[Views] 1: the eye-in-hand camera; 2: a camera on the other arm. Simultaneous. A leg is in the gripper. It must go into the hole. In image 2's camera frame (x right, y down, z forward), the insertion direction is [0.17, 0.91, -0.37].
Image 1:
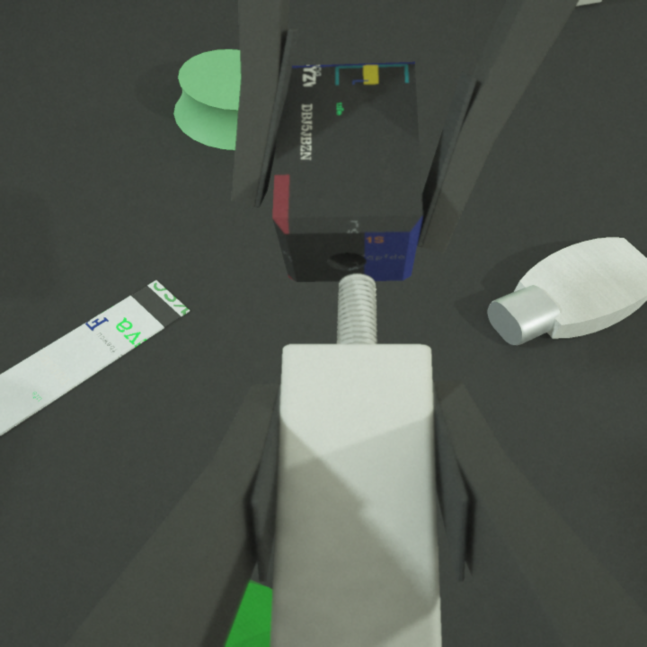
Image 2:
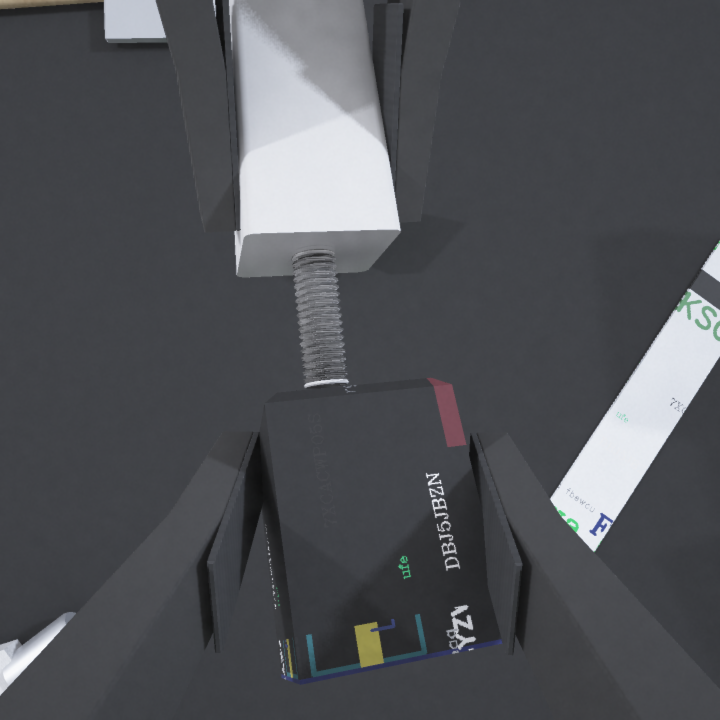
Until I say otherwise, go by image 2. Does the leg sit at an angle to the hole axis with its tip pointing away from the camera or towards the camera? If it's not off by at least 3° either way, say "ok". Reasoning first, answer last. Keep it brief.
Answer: Tip at (326, 385)
50 mm back along its center line: (298, 113)
If it were straight, that would be at (288, 153)
The difference has a component of 45.3 px towards the camera
At about 3.61 px/mm, that's 45.3 / 3.61 = 12.5 mm
Its tail end leans asin(12.5 / 50) = 14° that way, so its tip points away from the camera
=> Away
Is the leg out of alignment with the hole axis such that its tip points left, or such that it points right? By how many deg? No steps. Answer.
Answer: Left, 4°
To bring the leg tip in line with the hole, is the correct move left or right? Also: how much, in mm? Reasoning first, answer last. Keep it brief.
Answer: Tip at (326, 385), hole at (344, 411)
Gap along the axis ≈ 5.2 mm
Pushed straight in, it lands at (331, 414)
Its miss has a component of 13.1 px left
Scale that way ≈ 5.89 px/mm
Offset = 13.1 / 5.89 = 2.2 mm
=> Right, 2.2 mm
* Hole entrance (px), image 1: (346, 261)
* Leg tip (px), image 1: (357, 285)
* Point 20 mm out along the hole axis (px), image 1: (347, 351)
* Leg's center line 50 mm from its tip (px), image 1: (356, 524)
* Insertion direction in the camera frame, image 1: [0.01, -0.94, 0.34]
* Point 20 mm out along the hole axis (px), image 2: (326, 307)
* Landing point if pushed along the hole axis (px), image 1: (356, 262)
